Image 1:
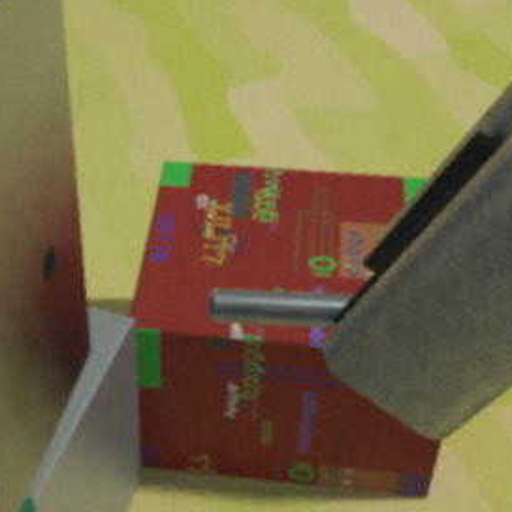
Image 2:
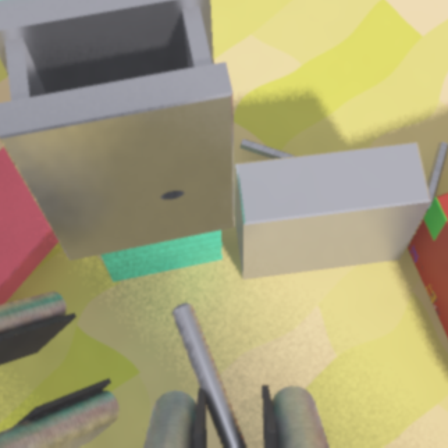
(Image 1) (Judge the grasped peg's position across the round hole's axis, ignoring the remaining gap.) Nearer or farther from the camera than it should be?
nearer
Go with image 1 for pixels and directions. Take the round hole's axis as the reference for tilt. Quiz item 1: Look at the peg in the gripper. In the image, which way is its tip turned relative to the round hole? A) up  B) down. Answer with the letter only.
B
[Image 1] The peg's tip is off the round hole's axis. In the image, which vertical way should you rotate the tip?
Up
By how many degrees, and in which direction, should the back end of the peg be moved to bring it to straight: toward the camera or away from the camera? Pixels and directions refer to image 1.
7°, toward the camera
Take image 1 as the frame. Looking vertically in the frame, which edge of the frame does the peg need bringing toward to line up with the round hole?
The top edge
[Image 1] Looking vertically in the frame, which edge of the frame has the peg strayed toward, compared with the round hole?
The bottom edge
